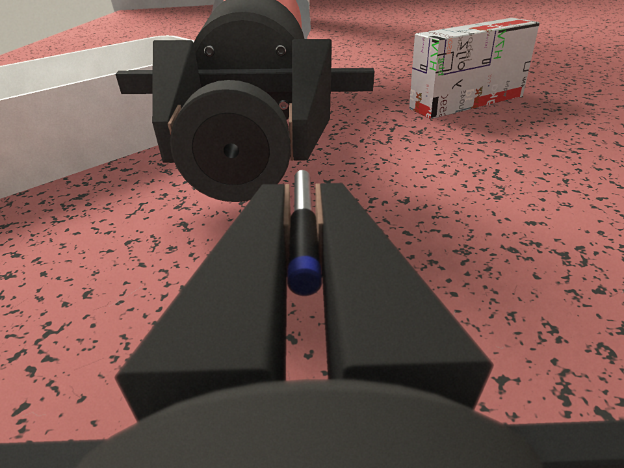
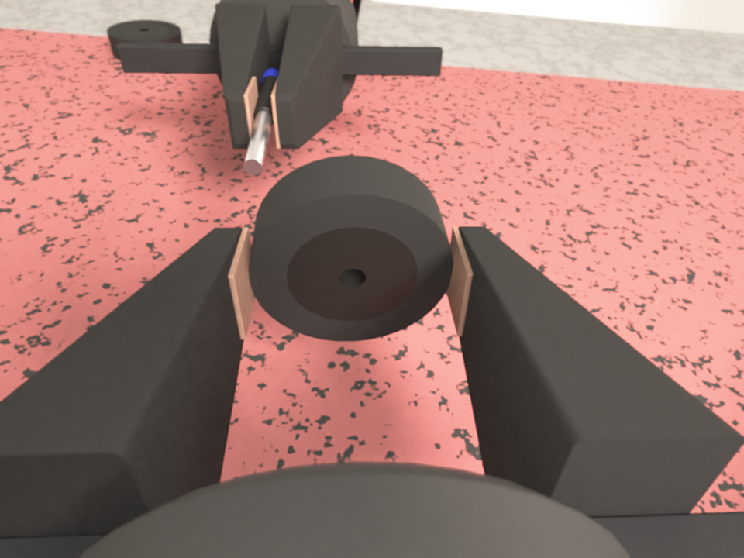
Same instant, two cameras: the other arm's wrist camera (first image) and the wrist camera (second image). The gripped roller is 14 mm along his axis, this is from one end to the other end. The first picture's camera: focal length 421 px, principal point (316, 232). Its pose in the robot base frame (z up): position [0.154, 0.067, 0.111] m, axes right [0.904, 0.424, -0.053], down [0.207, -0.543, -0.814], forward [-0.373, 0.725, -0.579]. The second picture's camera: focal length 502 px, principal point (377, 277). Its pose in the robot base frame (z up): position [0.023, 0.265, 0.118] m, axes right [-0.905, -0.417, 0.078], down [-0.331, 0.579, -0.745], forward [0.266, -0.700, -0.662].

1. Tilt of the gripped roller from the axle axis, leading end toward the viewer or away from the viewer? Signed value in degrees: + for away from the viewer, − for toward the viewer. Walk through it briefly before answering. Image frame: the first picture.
Leading end at (231, 150)
10 mm back along its center line: (233, 141)
If it were straight, that would be at (234, 141)
The difference has a component of 0.3 px toward the viewer
At about 2.5 px/mm, that's 0.3 / 2.5 = 0.1 mm
Its back end leans asin(0.1 / 10) = 1° that way, so its leading end points away from the viewer
Final answer: 1
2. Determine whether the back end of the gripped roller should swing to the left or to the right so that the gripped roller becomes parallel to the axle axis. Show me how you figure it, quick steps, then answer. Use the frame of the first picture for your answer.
Leading end at (231, 150)
10 mm back along its center line: (233, 141)
If it were straight, that would be at (234, 141)
The difference has a component of 1.3 px to the left
At about 2.68 px/mm, that's 1.3 / 2.68 = 0.5 mm
Its back end leans asin(0.5 / 10) = 3° that way, so its leading end points to the right
Final answer: right
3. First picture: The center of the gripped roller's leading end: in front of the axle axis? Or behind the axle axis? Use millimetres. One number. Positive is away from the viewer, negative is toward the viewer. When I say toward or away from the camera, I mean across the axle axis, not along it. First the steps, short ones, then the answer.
The first picture: leading end at (231, 150), axle at (302, 177)
The second picture: leading end at (349, 235), axle at (252, 167)
Let g be the gap along the axis, d the offset away from the first picture's camera, and s the offset to the right in the first picture
s ≈ -24.6 mm
In the first picture it looks 10.0 mm out along the axis: 0.4 g - 0.89 d - 0.21 s = 10.0
In the second picture it looks 9.2 mm out along the axis: 0.58 g + 0.69 d + 0.44 s = 9.2
Solving: g = 26.7 mm, d = 6.6 mm
Final answer: 6.6
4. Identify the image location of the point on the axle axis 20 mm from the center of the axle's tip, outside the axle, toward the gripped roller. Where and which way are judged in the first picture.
(301, 154)
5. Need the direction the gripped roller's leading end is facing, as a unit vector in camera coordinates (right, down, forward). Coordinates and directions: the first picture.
[0.08, 0.54, -0.84]
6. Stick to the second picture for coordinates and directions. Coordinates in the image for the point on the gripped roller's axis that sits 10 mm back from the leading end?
(351, 264)
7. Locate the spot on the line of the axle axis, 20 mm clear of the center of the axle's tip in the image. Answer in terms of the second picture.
(241, 215)
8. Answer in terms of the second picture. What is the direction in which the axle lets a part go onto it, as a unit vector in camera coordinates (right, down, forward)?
[-0.04, -0.72, 0.69]
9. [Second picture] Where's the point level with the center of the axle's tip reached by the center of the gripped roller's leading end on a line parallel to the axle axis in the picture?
(349, 169)
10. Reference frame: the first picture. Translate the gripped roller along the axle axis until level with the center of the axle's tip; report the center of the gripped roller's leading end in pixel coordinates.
(219, 181)
